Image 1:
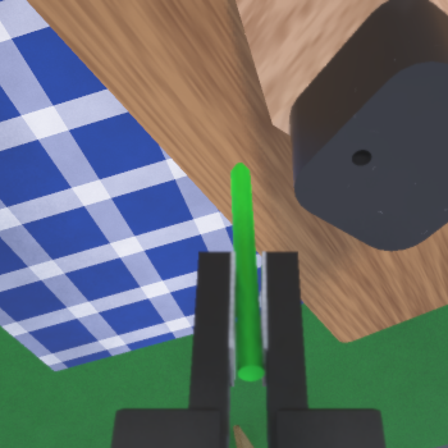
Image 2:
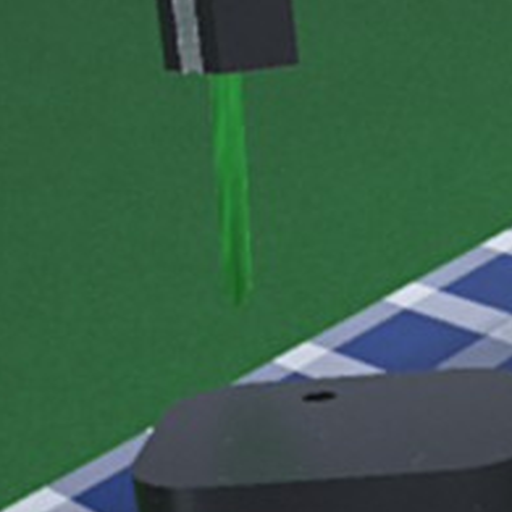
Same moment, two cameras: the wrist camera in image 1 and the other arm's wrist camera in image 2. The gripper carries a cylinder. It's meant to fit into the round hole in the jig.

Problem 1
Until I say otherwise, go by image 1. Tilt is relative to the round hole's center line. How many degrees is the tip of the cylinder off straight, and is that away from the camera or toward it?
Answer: 2°, away from the camera

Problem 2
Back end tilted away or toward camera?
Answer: toward

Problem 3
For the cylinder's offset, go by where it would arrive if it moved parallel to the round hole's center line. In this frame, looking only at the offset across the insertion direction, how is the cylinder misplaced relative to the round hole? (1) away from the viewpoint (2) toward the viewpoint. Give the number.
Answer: 2

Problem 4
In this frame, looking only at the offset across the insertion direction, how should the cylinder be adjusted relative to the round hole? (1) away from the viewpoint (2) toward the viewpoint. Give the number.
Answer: 1

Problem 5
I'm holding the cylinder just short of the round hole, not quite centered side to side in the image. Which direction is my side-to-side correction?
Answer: Rightward.

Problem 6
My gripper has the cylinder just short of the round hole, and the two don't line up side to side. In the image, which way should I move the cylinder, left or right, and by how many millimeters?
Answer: Right, 30 mm
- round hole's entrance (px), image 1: [361, 157]
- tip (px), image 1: [240, 166]
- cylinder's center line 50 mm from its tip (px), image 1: [248, 325]
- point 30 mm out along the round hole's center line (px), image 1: [376, 242]
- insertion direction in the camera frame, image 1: [0.00, -0.78, 0.63]
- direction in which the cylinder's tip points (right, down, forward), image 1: [-0.04, -0.75, 0.66]
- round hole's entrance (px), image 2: [319, 396]
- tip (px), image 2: [237, 303]
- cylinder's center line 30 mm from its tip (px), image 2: [227, 113]
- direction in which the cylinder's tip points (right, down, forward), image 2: [0.01, 0.96, 0.27]
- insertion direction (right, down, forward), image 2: [0.07, 0.96, 0.26]
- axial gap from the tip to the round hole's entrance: 8 mm
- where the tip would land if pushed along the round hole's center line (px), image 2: [243, 353]
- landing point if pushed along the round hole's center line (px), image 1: [240, 145]

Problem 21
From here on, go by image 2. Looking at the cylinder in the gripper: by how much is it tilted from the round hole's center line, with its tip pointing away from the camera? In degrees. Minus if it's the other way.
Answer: 1
